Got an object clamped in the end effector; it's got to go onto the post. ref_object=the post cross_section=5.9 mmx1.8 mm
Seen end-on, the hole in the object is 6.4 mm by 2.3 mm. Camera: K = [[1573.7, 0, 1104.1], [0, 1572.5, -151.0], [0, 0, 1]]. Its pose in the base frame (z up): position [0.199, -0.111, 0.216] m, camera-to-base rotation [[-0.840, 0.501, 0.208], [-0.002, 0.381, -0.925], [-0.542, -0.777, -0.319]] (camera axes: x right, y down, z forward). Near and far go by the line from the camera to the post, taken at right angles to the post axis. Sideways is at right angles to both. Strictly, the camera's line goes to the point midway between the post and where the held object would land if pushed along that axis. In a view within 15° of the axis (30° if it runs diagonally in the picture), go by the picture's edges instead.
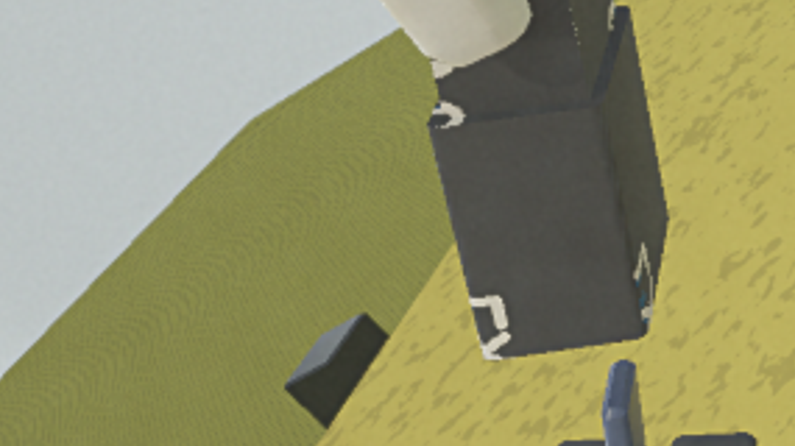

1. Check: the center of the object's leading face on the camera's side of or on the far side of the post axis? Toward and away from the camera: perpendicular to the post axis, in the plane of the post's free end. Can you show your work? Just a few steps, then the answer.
Leading end at (582, 286), post at (618, 383)
Gap along the axis ≈ 7.5 mm
Pushed straight on, it lands at (595, 371)
Its miss has a component of 17.0 px away from the camera
Scale that way ≈ 9.24 px/mm
Offset = 17.0 / 9.24 = 1.8 mm
Final answer: far side

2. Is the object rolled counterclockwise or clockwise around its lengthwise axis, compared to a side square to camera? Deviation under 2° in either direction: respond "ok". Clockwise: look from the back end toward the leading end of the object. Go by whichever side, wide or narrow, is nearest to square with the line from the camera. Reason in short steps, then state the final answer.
Across its leading end, its midline runs from (504, 297) to (660, 275)
Square to the camera, that would run from (502, 308) to (660, 264)
So it's rolled about 15° clockwise
Final answer: clockwise

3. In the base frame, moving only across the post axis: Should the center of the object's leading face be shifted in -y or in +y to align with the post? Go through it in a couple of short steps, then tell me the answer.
Move right ≈ 1.4 mm, along [-0.78, -0.37, -0.51]
Move away from the camera ≈ -1.8 mm, along [0.30, -0.93, 0.20]
y: 1.4 × -0.37 + -1.8 × -0.93 = 1.2 mm
Final answer: +y

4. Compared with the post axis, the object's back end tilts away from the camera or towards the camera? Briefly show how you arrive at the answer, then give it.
Leading end at (582, 286)
10 mm back along its center line: (556, 161)
If it were straight, that would be at (565, 164)
The difference has a component of 4.6 px away from the camera
At about 7.98 px/mm, that's 4.6 / 7.98 = 0.6 mm
Its back end leans asin(0.6 / 10) = 3° that way, so its leading end points towards the camera
Final answer: away

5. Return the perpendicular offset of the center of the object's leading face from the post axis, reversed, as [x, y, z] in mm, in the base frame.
[-1.6, 1.2, -1.1]

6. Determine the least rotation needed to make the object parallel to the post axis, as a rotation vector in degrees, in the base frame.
[-2, -4, -1]

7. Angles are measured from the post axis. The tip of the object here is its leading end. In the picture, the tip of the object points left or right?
right

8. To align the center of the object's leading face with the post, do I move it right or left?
right

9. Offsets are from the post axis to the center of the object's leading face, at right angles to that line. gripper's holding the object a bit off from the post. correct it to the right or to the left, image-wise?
to the right
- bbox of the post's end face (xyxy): [607, 359, 628, 408]
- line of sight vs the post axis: 51°
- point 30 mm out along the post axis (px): (566, 7)
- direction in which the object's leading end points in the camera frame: [0.06, 0.93, 0.35]
